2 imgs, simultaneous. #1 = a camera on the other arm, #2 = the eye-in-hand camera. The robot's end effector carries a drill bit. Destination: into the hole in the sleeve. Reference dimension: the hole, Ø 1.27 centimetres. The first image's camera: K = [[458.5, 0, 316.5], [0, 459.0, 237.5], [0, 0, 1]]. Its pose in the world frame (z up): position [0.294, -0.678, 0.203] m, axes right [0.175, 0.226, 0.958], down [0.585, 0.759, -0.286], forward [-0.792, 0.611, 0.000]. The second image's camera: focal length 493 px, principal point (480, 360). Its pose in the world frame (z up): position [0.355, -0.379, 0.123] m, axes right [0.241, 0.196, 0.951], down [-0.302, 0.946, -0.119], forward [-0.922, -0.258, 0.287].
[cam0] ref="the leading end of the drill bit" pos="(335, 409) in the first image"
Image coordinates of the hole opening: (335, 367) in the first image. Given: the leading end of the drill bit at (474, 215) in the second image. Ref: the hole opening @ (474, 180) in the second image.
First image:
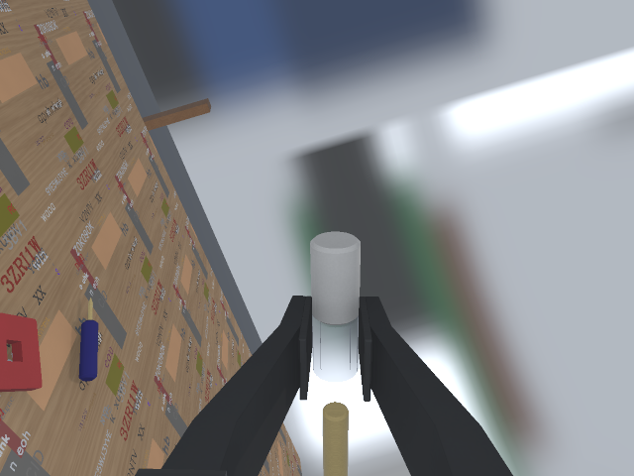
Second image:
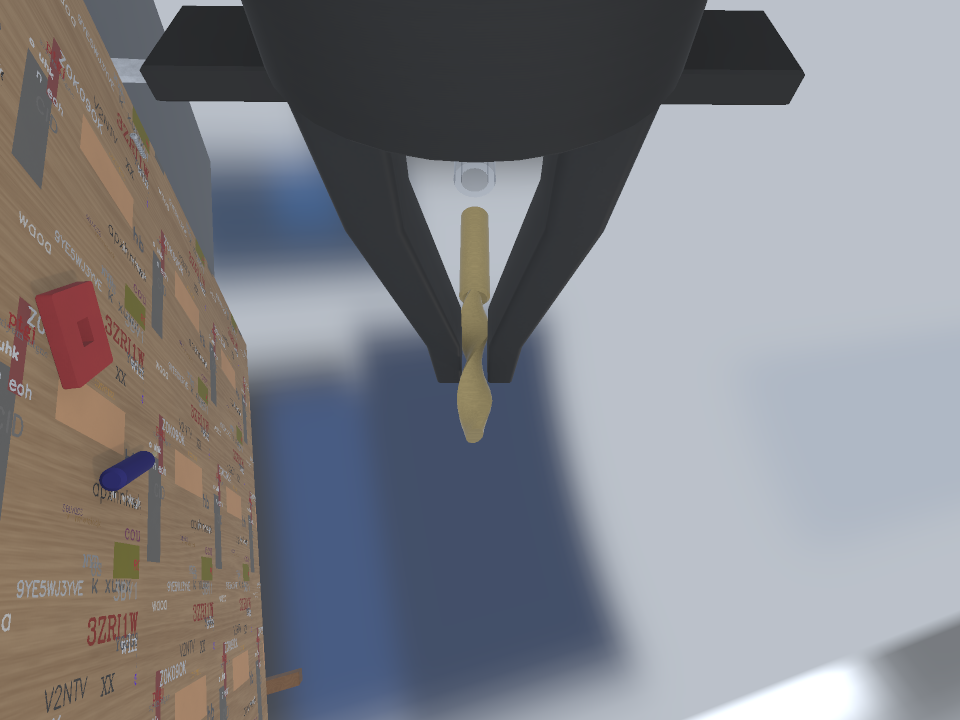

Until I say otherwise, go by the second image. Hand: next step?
It's lined up and straight, so slide it straight in.
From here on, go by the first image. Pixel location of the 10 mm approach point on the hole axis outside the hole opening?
(335, 385)
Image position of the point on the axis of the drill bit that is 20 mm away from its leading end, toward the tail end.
(335, 442)
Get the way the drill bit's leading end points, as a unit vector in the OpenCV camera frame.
[-0.02, -0.92, -0.39]
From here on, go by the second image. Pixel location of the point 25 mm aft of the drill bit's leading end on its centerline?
(474, 258)
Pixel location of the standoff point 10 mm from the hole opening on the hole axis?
(474, 194)
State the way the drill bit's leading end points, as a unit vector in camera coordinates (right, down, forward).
[-0.01, -0.85, 0.53]
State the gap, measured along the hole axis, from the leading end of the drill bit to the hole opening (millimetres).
23.2
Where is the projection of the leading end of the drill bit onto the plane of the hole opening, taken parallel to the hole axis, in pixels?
(474, 180)
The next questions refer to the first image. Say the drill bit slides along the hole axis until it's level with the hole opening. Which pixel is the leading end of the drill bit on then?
(335, 367)
